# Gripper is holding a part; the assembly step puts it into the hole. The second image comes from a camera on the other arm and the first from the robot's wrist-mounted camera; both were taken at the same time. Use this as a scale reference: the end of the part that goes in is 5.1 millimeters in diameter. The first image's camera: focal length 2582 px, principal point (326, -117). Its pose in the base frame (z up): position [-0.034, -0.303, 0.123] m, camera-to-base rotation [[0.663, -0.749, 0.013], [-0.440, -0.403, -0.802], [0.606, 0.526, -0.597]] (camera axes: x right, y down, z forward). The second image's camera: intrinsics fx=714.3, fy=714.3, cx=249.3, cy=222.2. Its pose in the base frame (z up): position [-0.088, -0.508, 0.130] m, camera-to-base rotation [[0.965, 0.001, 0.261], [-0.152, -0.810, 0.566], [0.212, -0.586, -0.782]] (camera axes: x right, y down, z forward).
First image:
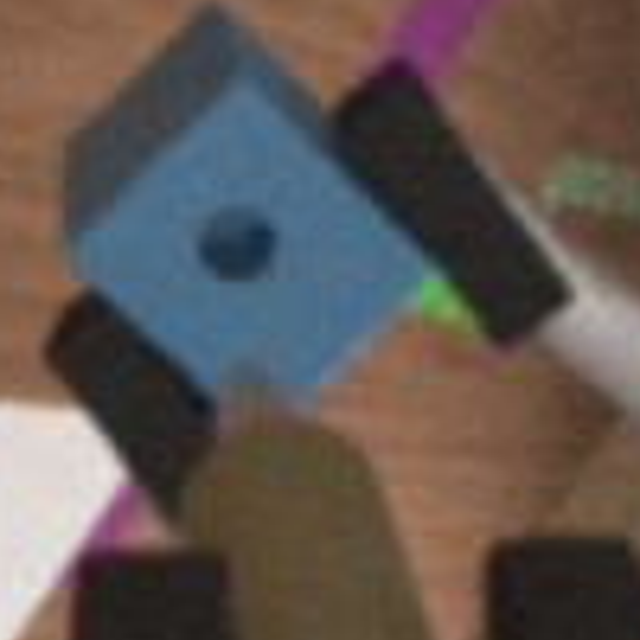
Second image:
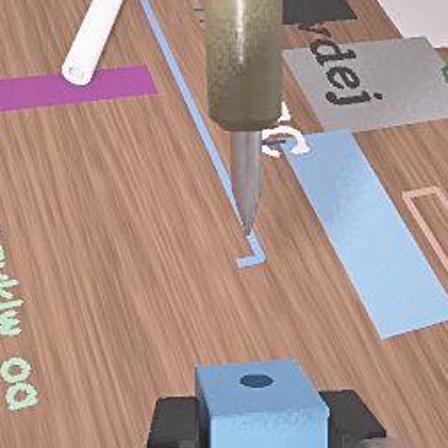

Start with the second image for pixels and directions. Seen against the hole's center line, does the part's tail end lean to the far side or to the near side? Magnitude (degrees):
near side, 7°

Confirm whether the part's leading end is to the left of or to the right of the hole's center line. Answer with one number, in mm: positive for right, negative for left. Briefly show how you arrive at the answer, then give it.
Leading end at (247, 234), hole at (256, 380)
Gap along the axis ≈ 25.2 mm
Pushed straight in, it lands at (246, 380)
Its miss has a component of 9.4 px left
Scale that way ≈ 5.91 px/mm
Offset = 9.4 / 5.91 = 1.6 mm
=> -1.6
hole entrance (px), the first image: (236, 244)
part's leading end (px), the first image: (242, 364)
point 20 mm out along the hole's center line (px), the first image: (257, 327)
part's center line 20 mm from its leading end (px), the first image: (283, 515)
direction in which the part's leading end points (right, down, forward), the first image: [-0.15, -0.24, 0.96]
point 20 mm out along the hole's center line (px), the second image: (257, 265)
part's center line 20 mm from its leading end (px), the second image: (245, 111)
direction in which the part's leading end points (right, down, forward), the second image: [0.02, 0.95, 0.30]
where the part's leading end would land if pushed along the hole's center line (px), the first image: (217, 255)
